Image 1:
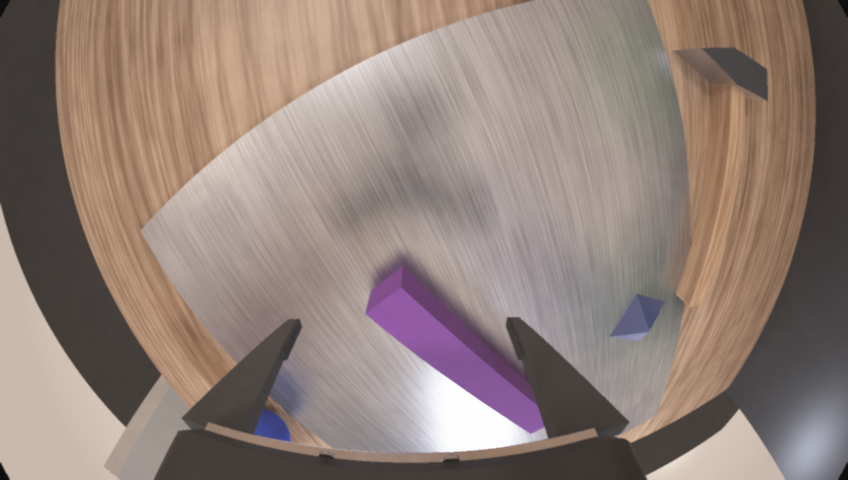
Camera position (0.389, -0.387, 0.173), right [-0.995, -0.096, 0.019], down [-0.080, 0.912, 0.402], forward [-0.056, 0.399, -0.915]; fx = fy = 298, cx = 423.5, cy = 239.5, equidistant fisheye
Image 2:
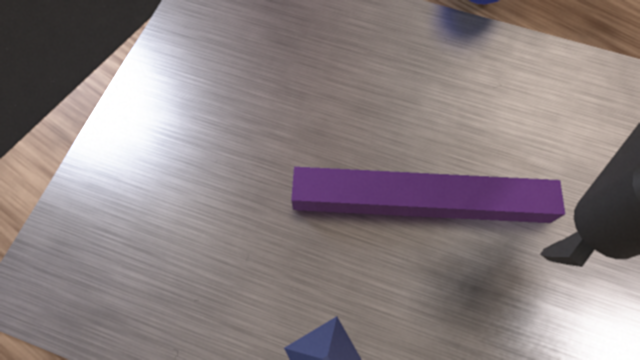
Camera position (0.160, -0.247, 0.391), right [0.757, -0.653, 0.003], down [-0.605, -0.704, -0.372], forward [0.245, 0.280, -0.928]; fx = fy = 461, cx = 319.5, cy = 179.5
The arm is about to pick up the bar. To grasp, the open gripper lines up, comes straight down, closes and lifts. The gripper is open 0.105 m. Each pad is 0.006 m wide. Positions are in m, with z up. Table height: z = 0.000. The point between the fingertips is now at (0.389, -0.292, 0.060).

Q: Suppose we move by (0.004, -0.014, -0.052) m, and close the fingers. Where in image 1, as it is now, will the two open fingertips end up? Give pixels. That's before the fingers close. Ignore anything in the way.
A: (319, 253) and (483, 251)

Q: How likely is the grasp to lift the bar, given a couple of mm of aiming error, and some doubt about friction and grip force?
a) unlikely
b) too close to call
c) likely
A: a
